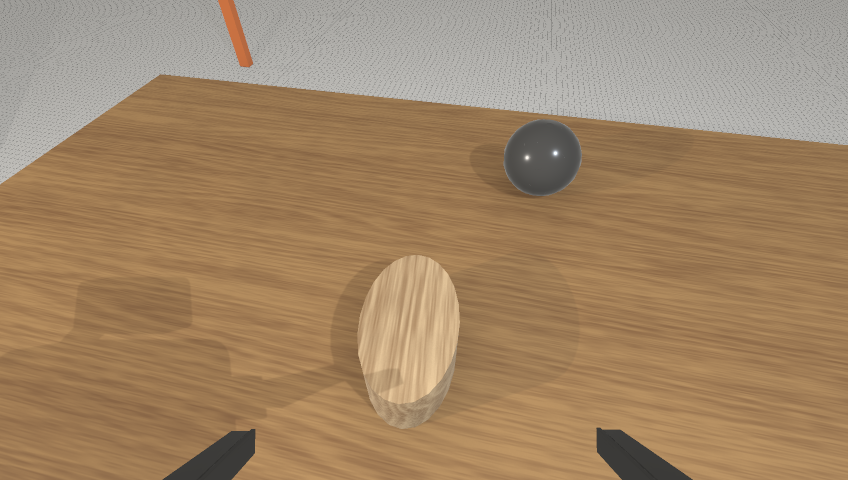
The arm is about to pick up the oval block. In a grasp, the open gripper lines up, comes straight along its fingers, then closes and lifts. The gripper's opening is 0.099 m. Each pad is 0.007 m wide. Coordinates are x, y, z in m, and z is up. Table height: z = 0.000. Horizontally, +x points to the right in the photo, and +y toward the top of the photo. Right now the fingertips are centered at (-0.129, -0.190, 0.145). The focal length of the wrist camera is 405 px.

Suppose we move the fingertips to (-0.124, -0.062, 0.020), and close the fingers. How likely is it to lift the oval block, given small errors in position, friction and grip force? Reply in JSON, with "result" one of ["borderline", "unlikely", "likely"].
{"result": "borderline"}

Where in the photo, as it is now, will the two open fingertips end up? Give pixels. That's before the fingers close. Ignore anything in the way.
(364, 309) and (499, 308)

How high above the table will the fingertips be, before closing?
0.020 m

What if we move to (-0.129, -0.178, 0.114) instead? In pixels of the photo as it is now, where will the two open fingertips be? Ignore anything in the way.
(291, 433) and (560, 432)

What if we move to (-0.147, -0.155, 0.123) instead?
(251, 364) and (505, 363)

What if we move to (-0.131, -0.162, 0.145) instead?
(271, 351) and (564, 350)

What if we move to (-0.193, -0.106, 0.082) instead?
(216, 315) and (397, 314)

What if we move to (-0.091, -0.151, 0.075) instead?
(400, 401) and (606, 400)

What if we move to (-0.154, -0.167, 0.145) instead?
(198, 367) and (498, 366)

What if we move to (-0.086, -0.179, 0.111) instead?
(407, 438) and (674, 437)
